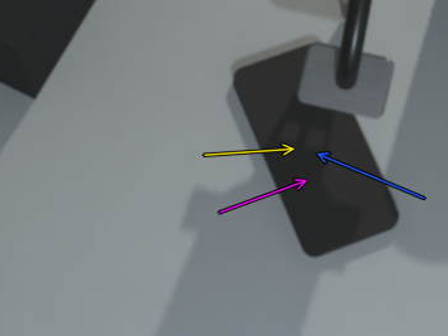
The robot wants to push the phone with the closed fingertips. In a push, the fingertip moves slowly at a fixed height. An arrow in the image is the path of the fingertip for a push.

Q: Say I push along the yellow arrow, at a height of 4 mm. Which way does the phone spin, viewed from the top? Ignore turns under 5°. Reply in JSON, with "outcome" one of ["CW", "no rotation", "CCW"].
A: {"outcome": "no rotation"}

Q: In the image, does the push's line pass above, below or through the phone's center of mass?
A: Through it

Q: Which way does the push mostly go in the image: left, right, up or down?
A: right

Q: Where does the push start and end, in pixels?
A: From (204, 155) to (293, 149)
